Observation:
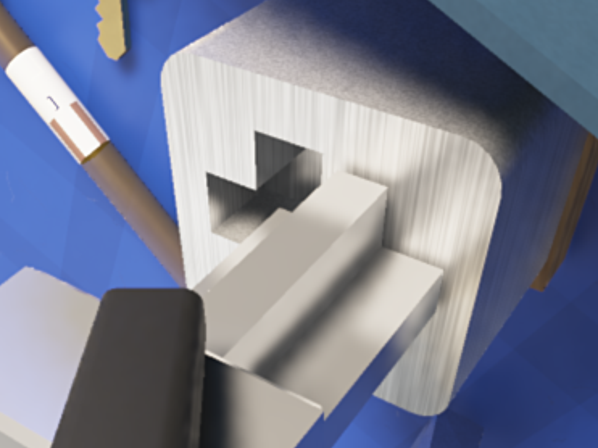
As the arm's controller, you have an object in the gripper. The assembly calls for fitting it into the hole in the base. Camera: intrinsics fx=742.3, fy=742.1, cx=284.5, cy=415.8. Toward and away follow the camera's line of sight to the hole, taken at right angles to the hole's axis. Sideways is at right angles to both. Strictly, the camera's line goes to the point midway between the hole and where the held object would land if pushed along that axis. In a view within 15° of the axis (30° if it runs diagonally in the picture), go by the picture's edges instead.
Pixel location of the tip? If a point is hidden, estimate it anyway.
[356, 258]
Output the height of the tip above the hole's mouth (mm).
1
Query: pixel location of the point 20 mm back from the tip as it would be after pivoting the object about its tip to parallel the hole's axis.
[270, 348]
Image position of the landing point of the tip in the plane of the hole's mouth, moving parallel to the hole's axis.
[358, 256]
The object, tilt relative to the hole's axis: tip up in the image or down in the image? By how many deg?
1° up
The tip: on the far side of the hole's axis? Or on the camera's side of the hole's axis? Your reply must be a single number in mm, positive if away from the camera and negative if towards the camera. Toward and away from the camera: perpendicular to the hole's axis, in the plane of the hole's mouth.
-7
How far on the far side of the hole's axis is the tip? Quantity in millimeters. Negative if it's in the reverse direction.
-7
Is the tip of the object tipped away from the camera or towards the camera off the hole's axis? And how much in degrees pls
2° towards
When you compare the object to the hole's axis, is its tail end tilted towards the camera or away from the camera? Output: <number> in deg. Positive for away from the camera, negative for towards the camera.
2
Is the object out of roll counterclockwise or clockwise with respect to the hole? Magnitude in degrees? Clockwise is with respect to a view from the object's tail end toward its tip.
0°
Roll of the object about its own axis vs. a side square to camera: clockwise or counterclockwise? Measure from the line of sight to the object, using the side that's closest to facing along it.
counterclockwise
